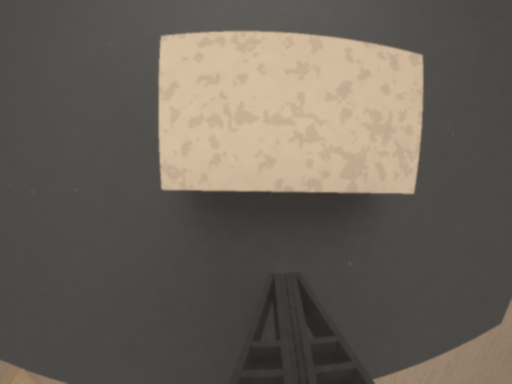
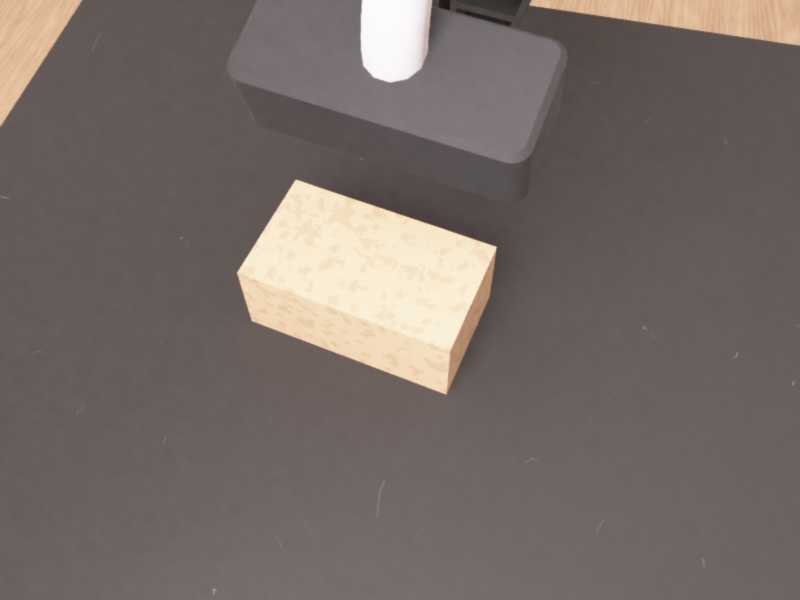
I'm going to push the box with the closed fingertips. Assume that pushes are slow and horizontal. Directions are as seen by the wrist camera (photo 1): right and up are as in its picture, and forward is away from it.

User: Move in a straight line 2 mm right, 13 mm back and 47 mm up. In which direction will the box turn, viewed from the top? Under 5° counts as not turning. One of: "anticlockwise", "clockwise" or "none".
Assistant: none
